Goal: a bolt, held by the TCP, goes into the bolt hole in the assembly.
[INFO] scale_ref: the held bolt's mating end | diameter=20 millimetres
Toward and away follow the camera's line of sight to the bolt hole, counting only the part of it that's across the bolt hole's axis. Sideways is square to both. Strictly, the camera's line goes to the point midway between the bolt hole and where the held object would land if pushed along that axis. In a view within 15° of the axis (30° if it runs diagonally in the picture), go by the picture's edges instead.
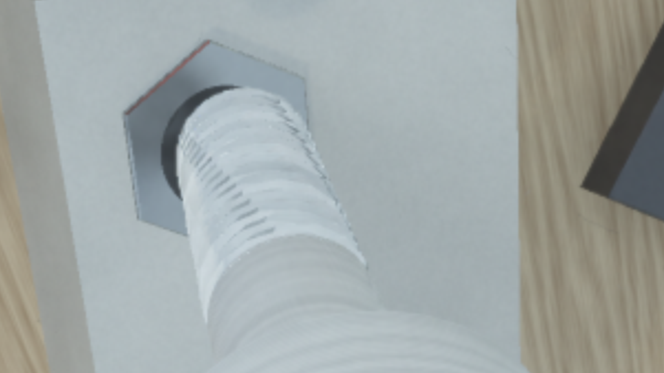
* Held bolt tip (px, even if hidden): [241, 150]
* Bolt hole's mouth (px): [221, 150]
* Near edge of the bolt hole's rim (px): [170, 119]
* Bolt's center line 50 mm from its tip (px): [289, 304]
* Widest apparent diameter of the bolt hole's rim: 131 px
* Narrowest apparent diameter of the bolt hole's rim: 118 px
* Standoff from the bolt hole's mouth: 17.9 mm
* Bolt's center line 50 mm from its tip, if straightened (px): [379, 230]
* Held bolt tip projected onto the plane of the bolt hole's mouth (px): [207, 130]
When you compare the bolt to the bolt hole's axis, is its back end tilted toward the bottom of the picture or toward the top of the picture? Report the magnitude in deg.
Down, 14°
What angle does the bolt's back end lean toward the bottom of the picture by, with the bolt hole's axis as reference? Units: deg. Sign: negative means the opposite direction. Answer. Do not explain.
14
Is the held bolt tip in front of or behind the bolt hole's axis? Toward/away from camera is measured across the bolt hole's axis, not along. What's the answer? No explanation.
In front
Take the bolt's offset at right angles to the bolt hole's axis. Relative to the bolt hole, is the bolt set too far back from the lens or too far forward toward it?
Too far forward toward the lens, 4.0 mm.
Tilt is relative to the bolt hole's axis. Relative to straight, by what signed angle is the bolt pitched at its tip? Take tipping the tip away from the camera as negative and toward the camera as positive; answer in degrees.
-4°
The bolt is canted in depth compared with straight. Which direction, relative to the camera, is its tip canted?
Away from the camera
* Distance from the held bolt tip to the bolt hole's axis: 4.2 mm
